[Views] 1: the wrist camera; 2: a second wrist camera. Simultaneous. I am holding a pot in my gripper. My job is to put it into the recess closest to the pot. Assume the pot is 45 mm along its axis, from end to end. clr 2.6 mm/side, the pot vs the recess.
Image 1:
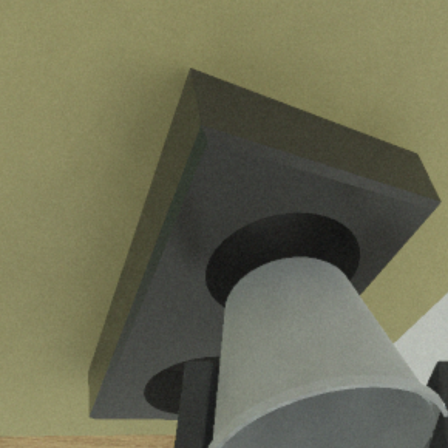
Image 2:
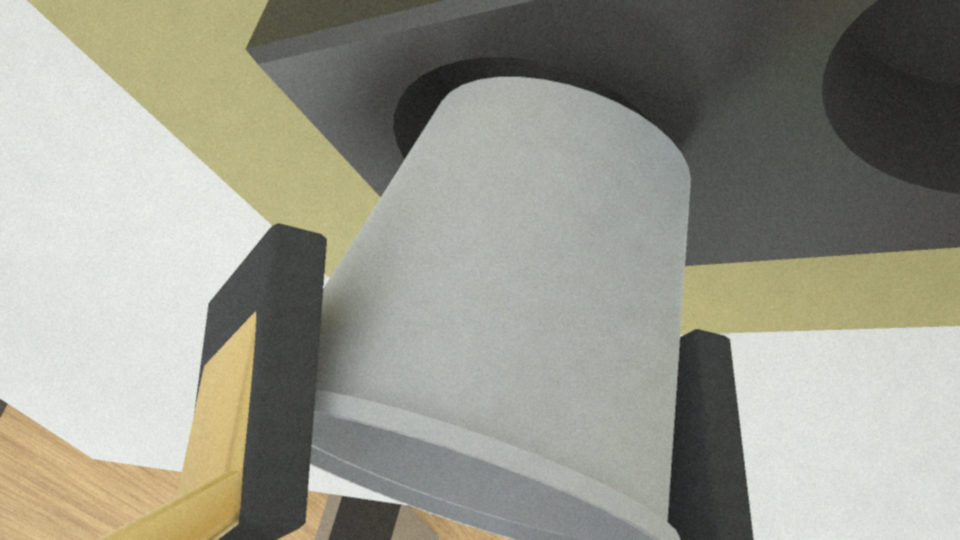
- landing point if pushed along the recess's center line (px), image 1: (286, 294)
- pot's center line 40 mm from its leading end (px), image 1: (325, 440)
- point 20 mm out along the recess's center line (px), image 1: (302, 338)

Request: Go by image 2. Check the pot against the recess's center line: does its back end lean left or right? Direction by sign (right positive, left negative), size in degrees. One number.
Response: -4

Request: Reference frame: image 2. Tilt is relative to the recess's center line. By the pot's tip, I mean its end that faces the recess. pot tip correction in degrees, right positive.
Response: -4

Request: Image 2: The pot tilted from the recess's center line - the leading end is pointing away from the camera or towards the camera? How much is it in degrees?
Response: towards, 8°

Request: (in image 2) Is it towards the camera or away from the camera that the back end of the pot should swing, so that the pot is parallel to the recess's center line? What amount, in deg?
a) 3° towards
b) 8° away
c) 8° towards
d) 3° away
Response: c
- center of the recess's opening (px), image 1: (284, 271)
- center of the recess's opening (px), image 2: (528, 156)

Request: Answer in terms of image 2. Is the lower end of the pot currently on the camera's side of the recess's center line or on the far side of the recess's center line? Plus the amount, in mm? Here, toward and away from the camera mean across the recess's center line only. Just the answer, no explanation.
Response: camera's side, 8 mm

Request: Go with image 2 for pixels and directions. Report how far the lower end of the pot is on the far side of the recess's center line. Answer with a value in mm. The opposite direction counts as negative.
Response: -8
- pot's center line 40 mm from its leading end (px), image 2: (463, 451)
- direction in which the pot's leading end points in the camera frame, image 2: [0.31, -0.89, 0.35]
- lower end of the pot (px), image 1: (290, 308)
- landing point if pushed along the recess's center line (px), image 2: (567, 127)
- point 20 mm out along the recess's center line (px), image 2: (495, 279)
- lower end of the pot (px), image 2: (560, 156)
